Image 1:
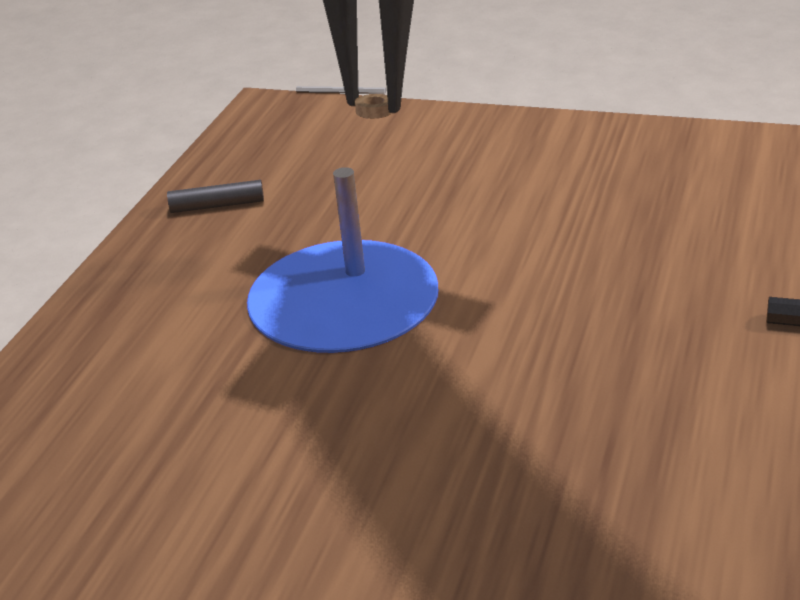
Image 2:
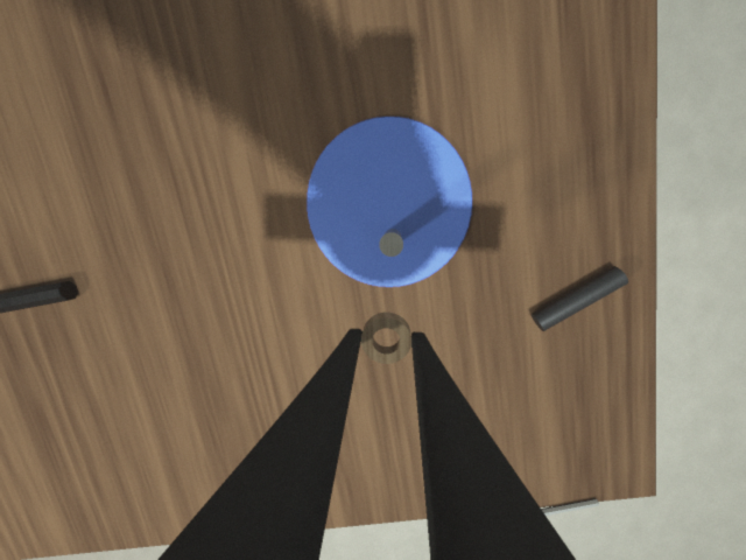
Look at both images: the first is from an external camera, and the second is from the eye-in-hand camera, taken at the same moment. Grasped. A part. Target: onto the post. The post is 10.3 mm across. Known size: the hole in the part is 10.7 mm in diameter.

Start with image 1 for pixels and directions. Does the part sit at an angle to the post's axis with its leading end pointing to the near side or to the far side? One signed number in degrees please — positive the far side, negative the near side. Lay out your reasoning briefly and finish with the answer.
If it were straight, the part would be seen about 64° from end-on
It's seen about 69° from end-on
Its back end leans 69 - 64 = 5° to the far side, so its leading end points to the near side
So: -5
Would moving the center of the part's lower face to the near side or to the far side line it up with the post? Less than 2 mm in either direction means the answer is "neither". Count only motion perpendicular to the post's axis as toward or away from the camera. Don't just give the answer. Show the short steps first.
Leading end at [374, 112], post at [343, 172]
Gap along the axis ≈ 17.0 mm
Pushed straight on, it lands at [377, 141]
Its miss has a component of 26.6 px to the far side
Scale that way ≈ 0.94 px/mm
Offset = 26.6 / 0.94 = 28.3 mm
So: near side
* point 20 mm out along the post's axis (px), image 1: [339, 136]
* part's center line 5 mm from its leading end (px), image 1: [374, 102]
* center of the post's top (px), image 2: [391, 244]
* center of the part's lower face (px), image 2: [386, 334]
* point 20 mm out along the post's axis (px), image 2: [390, 248]
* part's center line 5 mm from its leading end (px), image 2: [386, 340]
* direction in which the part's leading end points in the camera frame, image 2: [0.03, -0.29, 0.96]
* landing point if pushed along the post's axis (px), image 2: [387, 321]
